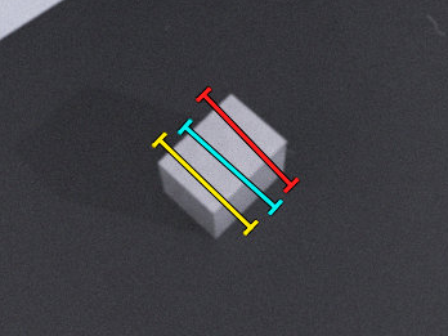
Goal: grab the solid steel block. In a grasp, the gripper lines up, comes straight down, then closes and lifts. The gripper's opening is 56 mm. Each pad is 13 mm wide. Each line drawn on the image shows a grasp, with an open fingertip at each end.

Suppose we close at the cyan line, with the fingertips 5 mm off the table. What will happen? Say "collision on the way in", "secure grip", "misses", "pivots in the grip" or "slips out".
secure grip
